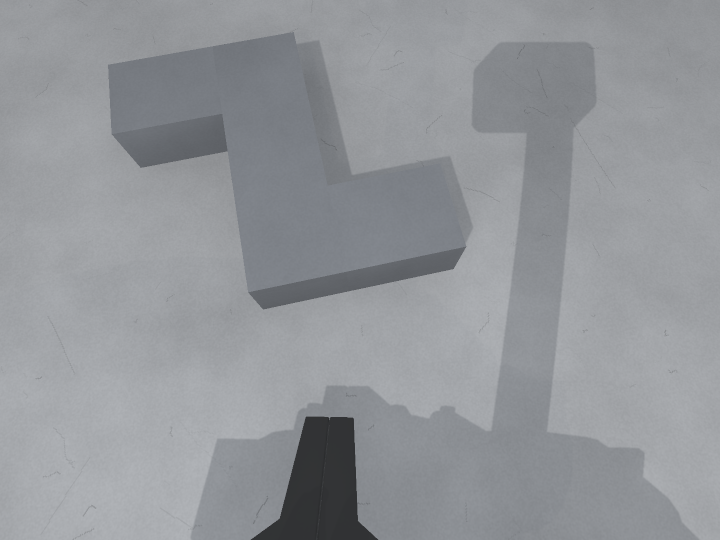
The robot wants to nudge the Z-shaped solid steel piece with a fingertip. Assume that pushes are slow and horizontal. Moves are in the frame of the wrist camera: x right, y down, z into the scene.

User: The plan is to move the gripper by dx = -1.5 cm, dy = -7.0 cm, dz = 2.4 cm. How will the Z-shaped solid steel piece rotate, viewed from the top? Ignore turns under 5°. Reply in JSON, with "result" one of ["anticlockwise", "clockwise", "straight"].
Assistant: {"result": "straight"}

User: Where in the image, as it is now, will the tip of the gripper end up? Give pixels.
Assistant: (291, 200)
